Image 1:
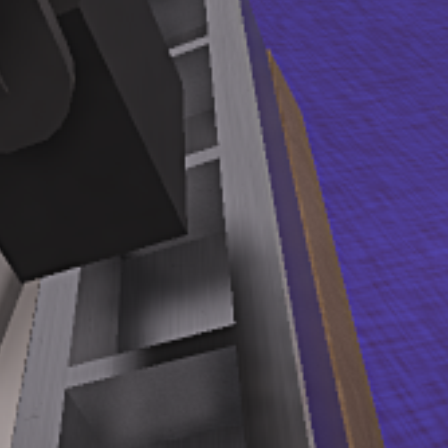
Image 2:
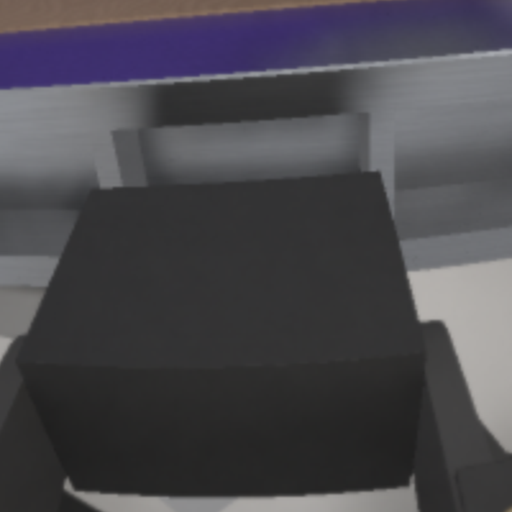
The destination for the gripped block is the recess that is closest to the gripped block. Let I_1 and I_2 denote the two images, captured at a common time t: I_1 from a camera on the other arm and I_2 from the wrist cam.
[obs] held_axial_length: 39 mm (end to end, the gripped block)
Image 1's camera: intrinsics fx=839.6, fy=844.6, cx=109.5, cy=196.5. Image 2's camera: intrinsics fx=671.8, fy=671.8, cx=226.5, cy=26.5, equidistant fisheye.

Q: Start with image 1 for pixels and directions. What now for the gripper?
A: It's lined up and straight, so push it straight in.

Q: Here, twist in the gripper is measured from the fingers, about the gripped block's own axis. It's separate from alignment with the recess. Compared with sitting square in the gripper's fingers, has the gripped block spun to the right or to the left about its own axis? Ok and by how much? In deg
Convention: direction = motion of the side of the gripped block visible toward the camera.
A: 0°
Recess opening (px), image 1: (150, 252)
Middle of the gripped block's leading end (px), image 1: (110, 174)
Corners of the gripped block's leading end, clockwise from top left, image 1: (53, 129), (183, 84), (187, 235), (21, 284)
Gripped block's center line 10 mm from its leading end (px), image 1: (87, 129)
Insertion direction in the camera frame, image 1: [0.40, 0.75, 0.53]
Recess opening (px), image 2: (245, 191)
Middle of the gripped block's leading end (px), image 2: (241, 252)
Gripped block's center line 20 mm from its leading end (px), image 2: (235, 334)
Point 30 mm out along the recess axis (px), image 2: (238, 293)
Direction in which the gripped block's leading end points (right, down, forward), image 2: [0.06, -0.32, 0.95]
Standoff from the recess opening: 19.4 mm
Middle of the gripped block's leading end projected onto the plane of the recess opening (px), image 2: (245, 191)
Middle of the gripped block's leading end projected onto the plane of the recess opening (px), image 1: (150, 252)
